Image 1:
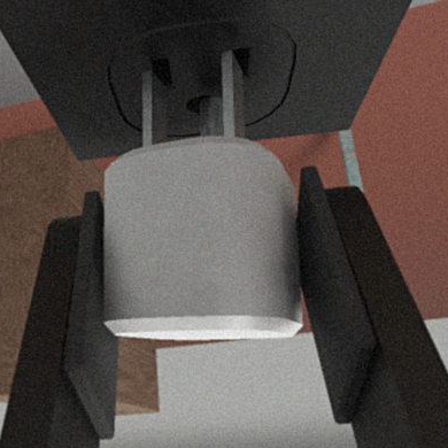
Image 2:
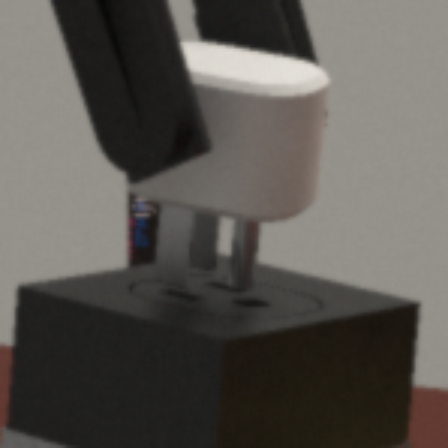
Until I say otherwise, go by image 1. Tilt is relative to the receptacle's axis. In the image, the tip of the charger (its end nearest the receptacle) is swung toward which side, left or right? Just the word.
right
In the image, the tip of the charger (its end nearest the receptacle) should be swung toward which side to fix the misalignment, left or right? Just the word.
left
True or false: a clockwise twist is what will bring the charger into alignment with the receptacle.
True
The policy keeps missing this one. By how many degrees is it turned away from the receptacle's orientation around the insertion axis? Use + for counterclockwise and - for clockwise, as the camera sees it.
16.9°
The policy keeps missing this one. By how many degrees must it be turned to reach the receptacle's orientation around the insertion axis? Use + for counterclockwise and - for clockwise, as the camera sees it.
-16.9°
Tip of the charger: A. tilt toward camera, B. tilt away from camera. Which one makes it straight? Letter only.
B
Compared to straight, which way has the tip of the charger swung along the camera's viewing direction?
Toward the camera
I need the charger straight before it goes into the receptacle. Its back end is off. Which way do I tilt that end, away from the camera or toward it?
Toward the camera.
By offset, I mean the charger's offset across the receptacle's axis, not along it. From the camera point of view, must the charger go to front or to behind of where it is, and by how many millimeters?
To behind, 3.8 mm
